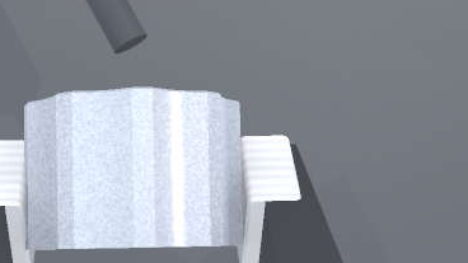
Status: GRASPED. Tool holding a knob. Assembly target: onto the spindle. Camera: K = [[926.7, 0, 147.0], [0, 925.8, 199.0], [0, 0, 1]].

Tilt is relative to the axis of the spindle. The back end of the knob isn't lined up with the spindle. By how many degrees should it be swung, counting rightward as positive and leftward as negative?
+27°
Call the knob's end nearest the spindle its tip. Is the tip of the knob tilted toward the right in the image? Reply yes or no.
yes
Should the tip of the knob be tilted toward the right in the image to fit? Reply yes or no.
no
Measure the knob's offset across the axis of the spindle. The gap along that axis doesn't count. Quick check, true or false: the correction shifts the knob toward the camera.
True
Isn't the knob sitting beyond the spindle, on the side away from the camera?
Yes
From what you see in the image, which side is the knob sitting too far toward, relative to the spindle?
The left
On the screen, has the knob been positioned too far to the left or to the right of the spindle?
It has been positioned too far to the left.
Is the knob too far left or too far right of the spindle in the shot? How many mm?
Left, 4.3 mm
